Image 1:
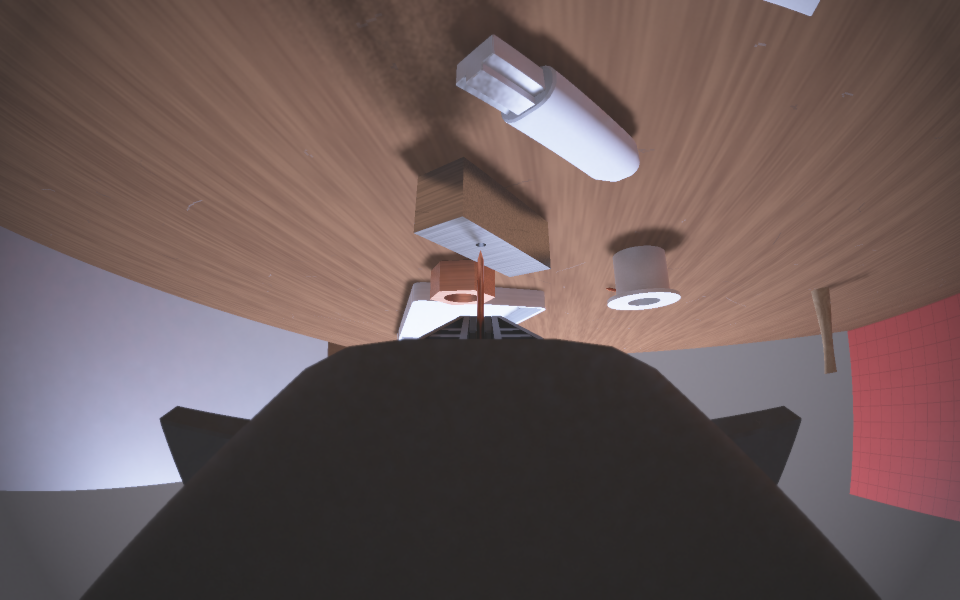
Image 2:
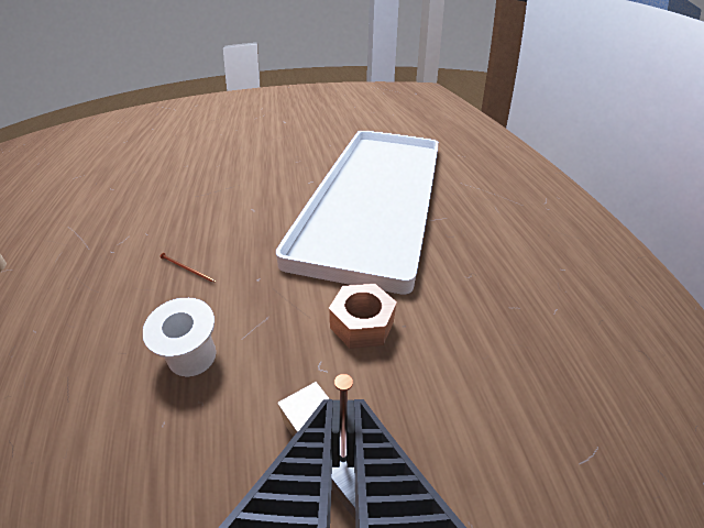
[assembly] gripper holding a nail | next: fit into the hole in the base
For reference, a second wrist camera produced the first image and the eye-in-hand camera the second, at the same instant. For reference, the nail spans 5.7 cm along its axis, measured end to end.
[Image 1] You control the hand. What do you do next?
It's lined up and straight, so guide it straight in.
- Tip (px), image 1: (480, 250)
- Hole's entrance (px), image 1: (480, 244)
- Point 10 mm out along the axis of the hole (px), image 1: (480, 273)
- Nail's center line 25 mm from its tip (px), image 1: (480, 325)
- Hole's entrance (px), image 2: (343, 458)
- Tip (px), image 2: (343, 457)
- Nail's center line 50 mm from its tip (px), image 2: (343, 394)
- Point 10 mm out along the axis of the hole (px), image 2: (343, 449)
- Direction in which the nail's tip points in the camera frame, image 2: [-0.02, 0.76, 0.65]
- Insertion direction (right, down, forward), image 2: [-0.02, 0.76, 0.64]
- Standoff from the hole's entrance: 2.3 mm
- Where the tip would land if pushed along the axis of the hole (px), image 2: (343, 459)
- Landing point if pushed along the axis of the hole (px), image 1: (480, 244)
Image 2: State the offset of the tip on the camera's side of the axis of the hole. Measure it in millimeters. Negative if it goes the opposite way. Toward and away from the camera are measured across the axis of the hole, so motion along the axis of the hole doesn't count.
0.4
